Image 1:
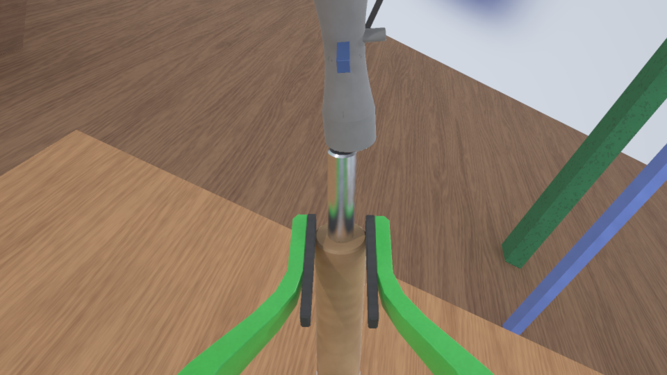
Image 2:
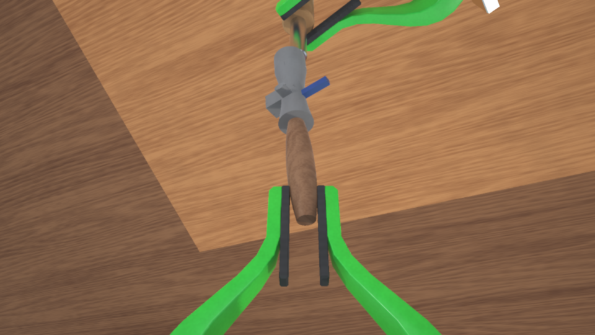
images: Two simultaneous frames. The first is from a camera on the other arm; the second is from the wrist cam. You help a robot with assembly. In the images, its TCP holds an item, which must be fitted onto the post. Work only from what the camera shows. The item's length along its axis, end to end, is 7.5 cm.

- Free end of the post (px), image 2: x=298, y=57
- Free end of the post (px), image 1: x=342, y=148
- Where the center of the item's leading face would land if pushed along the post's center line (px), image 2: x=289, y=57
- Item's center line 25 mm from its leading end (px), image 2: x=293, y=101
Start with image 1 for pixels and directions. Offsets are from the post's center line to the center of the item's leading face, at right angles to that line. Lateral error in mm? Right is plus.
1.9 mm
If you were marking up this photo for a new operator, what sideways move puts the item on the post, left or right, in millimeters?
Left, 1.9 mm
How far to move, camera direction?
2.9 mm toward the camera.
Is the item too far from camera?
Yes
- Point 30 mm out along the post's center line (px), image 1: x=344, y=18
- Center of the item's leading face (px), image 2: x=289, y=58
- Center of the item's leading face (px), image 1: x=350, y=139
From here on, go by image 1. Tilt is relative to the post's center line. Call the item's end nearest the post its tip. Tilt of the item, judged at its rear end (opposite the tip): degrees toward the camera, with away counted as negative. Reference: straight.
2°
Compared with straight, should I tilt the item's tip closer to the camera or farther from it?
Closer to the camera.
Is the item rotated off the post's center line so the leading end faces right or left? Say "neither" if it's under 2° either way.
Right
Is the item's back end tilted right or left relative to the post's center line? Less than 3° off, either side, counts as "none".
Left
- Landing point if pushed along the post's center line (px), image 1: x=350, y=143
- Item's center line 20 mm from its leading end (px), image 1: x=345, y=59
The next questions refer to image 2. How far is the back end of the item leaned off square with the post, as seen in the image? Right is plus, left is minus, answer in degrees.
5°
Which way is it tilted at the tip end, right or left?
left
